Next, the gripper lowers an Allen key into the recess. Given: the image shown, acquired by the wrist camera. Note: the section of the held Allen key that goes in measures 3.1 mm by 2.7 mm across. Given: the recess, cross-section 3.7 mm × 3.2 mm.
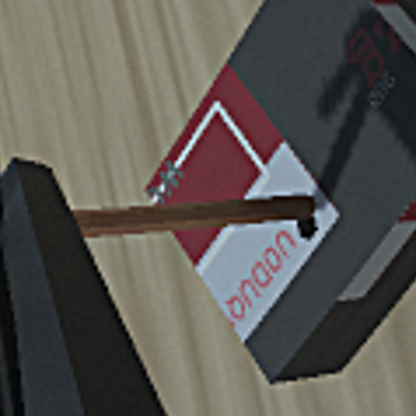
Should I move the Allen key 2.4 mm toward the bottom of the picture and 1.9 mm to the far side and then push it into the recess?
Yes. It's already straight, so go ahead.
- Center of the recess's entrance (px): (307, 226)
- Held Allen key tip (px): (308, 205)
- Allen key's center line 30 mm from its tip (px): (119, 221)
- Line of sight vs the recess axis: 44 degrees
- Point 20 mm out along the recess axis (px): (185, 235)
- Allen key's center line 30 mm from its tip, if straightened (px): (117, 216)
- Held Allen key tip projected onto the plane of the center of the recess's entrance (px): (317, 205)
